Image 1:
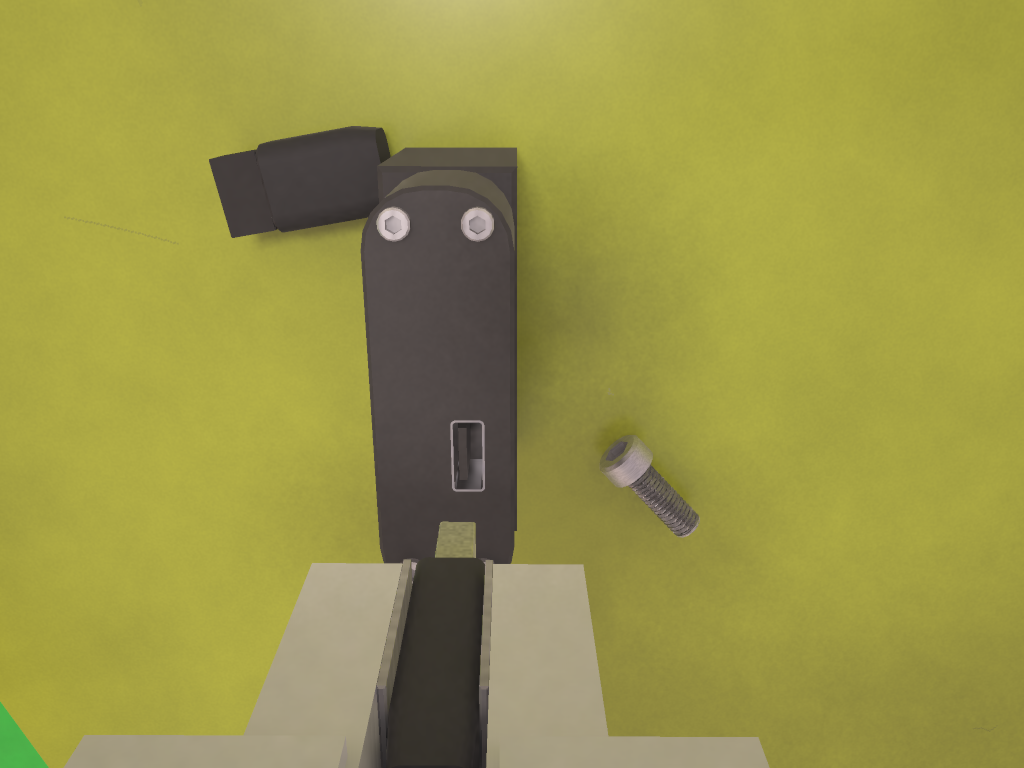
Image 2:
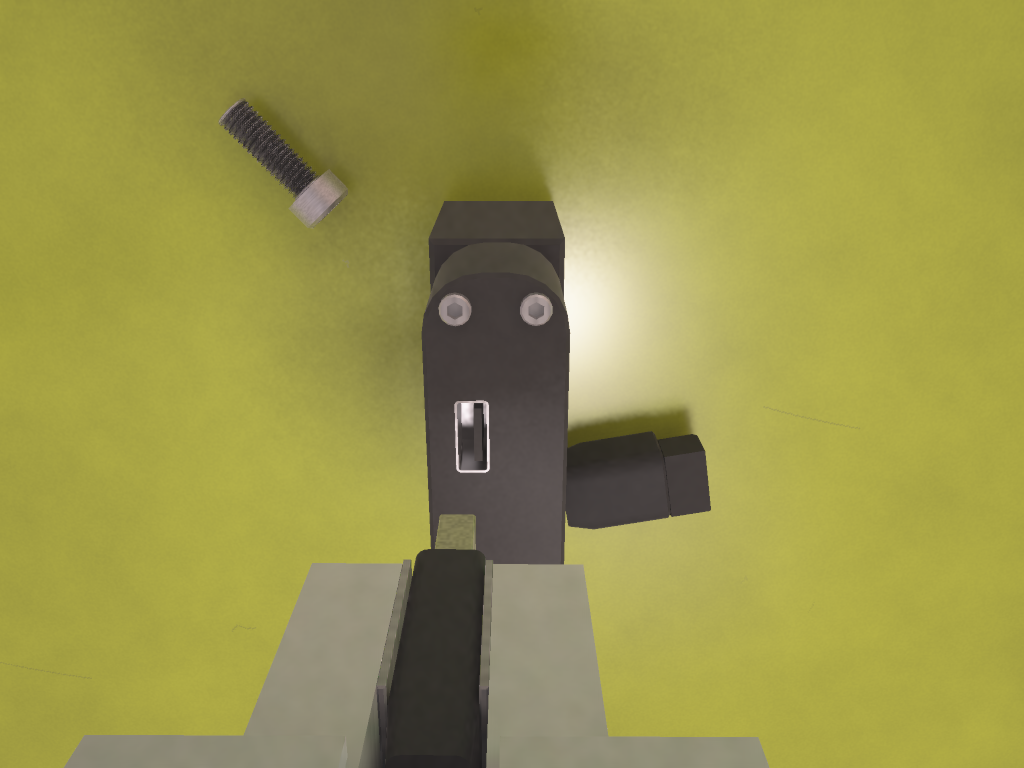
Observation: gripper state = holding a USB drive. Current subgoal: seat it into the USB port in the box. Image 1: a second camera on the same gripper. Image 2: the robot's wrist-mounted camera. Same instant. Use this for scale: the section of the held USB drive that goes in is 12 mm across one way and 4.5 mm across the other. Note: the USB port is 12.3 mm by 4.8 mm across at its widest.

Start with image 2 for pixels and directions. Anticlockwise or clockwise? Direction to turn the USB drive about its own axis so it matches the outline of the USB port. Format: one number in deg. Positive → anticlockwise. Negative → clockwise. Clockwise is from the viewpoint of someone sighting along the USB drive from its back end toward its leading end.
1
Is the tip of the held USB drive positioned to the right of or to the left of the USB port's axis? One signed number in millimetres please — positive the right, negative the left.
0
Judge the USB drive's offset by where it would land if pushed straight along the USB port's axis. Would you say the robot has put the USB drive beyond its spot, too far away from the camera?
Yes
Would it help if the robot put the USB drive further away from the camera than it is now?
No
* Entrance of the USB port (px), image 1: (467,456)
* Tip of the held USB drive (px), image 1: (458,561)
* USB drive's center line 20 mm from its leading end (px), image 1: (447,666)
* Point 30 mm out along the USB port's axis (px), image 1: (456,553)
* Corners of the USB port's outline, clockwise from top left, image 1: (452,422), (481,422), (482,489), (454,489)
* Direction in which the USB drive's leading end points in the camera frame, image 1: [-0.01, -0.36, 0.93]
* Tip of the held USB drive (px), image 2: (458,554)
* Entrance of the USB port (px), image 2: (472,437)
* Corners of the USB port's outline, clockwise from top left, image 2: (456,402), (486,402), (487,470), (458,470)
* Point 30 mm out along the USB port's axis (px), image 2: (463,534)
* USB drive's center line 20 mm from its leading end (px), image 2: (447,658)
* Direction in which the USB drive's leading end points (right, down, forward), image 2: [-0.01, -0.36, 0.93]
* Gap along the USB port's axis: 33 mm
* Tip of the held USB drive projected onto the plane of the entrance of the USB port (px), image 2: (469,441)
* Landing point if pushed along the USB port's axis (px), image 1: (471,451)
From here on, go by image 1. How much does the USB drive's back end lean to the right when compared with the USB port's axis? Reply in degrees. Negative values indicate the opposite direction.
0
